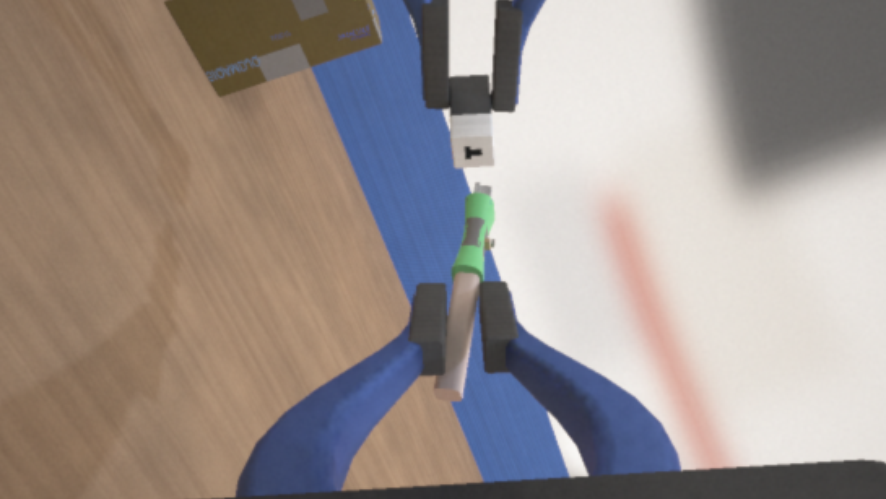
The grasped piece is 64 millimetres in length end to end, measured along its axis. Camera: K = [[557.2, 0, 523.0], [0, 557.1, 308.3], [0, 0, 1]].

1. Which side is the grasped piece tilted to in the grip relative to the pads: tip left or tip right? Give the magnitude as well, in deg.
10 deg right
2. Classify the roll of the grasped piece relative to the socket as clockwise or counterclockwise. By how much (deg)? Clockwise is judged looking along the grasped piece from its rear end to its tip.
Hard to tell from this view: somewhere between 27 deg clockwise and 6 deg counterclockwise. I'd look again from closer, or from another side.
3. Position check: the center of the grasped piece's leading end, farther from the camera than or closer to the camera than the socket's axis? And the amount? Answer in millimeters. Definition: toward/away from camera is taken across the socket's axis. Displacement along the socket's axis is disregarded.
0.2 mm closer
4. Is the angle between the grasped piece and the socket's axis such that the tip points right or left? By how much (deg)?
10 deg right
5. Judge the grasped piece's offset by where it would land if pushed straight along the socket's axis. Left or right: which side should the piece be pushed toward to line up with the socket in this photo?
left
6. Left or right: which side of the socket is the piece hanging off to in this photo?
right
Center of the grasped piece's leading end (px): [484, 187]
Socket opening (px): [473, 152]
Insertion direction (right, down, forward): [-0.08, -0.85, 0.52]
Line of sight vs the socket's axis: 43 deg
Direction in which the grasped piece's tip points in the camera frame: [0.09, -0.85, 0.52]
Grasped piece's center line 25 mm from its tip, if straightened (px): [488, 257]
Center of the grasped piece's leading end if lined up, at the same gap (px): [475, 188]
